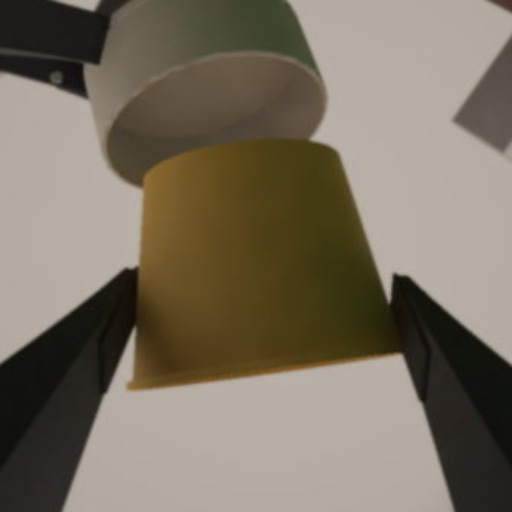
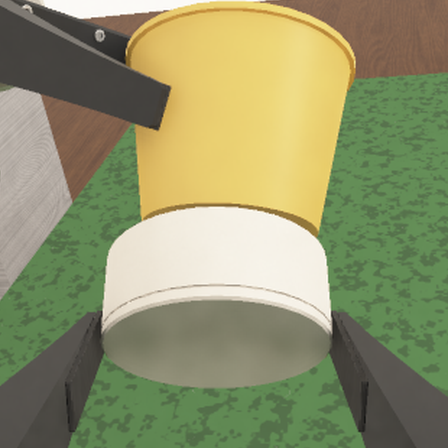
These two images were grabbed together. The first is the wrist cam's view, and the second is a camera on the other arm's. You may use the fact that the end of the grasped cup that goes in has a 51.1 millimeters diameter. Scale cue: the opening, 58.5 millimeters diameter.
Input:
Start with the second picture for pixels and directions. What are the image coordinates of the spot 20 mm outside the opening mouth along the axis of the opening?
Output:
[216, 208]

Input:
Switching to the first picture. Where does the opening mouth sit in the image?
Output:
[217, 132]

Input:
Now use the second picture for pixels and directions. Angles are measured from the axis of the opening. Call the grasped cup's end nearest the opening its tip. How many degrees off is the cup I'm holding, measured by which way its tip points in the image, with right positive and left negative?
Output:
-4°

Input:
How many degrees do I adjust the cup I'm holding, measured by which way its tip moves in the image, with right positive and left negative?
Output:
4°

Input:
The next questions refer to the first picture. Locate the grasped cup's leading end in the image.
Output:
[242, 173]

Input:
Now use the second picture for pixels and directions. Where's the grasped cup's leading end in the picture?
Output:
[229, 231]

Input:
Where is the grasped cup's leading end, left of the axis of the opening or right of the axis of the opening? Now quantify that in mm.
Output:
right, 3.7 mm

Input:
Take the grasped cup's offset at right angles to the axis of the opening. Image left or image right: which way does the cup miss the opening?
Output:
Image right

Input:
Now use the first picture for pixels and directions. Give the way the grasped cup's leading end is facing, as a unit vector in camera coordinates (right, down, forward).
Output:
[-0.13, -0.97, 0.19]

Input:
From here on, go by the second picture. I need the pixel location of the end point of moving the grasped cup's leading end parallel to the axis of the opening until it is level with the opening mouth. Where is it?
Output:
[230, 268]

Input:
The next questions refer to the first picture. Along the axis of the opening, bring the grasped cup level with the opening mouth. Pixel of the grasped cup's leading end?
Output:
[230, 134]

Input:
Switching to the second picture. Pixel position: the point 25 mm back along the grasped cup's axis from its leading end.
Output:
[234, 150]

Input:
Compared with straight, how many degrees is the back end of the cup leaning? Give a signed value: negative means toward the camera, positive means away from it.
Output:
-16°

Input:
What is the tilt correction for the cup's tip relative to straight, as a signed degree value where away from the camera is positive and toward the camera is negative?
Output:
-16°

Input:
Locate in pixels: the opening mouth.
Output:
[216, 267]

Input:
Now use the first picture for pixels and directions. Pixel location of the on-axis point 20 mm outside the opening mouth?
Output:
[238, 196]

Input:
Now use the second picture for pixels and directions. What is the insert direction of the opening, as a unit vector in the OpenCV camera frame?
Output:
[0.00, 0.89, -0.46]

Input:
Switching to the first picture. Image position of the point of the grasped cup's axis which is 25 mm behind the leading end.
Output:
[255, 267]
